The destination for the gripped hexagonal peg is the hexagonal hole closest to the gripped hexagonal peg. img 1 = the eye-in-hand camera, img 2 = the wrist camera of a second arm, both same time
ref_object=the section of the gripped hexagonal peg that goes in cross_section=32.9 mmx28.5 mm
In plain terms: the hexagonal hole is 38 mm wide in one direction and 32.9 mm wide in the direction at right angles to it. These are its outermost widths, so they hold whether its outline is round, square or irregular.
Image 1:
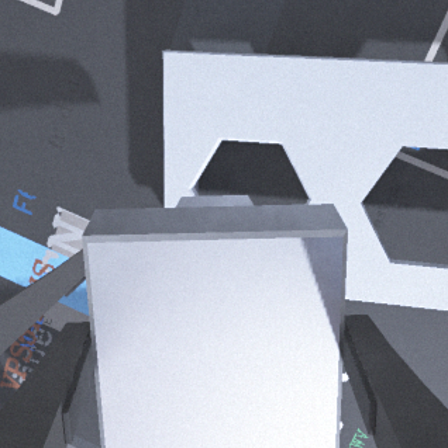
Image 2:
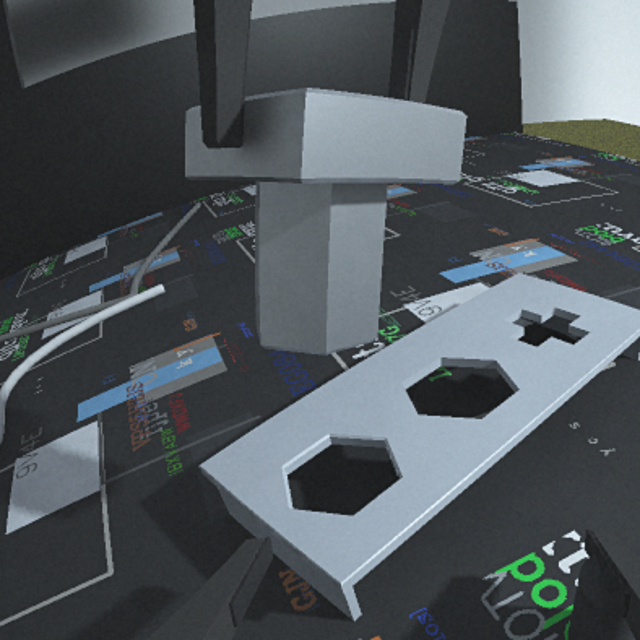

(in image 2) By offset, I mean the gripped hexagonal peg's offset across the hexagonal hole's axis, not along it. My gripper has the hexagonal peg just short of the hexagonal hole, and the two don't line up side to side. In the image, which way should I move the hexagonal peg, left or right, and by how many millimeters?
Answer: Left, 2 mm

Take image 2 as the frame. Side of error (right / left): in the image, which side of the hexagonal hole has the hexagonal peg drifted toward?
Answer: Right

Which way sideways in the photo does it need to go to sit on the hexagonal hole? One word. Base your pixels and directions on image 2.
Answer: left

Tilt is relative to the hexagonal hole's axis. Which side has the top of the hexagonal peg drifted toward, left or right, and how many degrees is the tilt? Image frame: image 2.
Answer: Right, 12°

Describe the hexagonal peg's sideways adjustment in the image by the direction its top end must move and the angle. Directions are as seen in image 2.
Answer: Left, 12°

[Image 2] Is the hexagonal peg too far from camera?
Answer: No

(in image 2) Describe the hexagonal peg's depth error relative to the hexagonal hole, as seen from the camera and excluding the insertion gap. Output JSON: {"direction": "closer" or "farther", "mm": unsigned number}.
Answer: {"direction": "closer", "mm": 1}

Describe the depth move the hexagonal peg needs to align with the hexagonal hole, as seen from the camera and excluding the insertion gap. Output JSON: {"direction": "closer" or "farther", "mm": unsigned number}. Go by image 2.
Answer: {"direction": "farther", "mm": 1}

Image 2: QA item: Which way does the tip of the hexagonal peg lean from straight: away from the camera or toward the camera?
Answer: The tip leans 8° toward the camera.

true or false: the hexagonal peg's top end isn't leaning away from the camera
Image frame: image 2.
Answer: false

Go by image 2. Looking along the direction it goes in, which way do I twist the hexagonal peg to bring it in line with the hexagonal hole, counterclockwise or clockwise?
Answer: Twist it 2° clockwise.
